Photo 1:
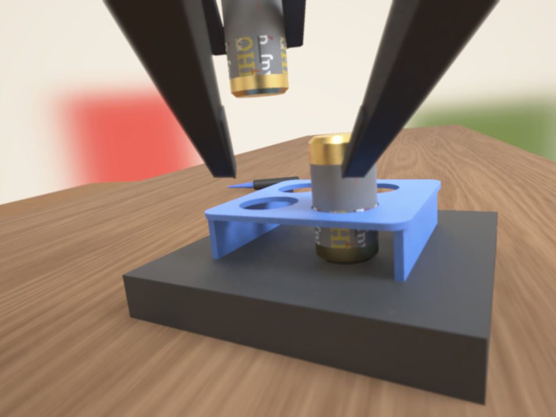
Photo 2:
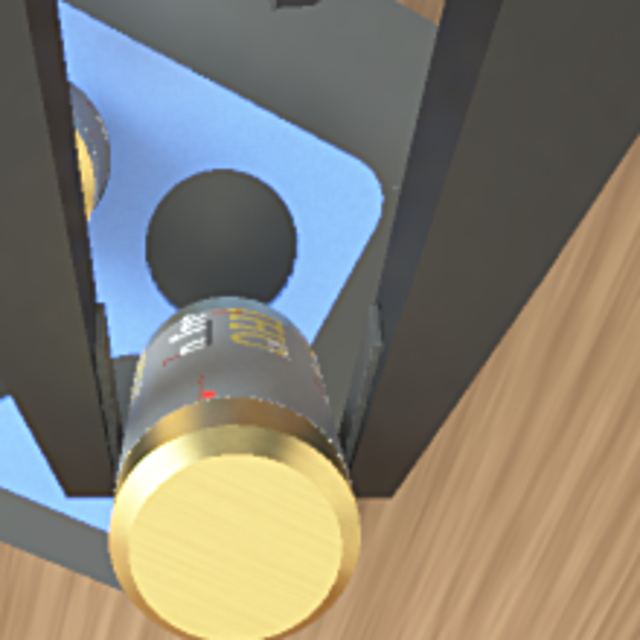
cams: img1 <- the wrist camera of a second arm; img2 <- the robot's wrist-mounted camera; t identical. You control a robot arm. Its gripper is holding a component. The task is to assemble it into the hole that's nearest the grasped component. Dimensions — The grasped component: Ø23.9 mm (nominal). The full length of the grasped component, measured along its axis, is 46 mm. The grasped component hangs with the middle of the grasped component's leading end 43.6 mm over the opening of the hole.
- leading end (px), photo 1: [260, 95]
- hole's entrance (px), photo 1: [268, 202]
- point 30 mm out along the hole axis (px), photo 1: [261, 129]
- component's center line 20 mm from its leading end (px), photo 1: [255, 43]
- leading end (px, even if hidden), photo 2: [227, 384]
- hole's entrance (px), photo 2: [221, 249]
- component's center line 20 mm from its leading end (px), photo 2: [229, 444]
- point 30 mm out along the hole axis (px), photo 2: [225, 301]
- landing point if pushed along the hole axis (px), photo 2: [221, 293]
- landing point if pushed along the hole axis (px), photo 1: [270, 199]

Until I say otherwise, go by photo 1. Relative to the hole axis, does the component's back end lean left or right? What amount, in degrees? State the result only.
0.2° right

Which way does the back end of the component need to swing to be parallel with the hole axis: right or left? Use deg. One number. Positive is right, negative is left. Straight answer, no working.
-0.2

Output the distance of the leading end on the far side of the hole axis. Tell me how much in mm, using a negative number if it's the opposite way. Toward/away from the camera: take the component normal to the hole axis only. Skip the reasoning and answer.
7
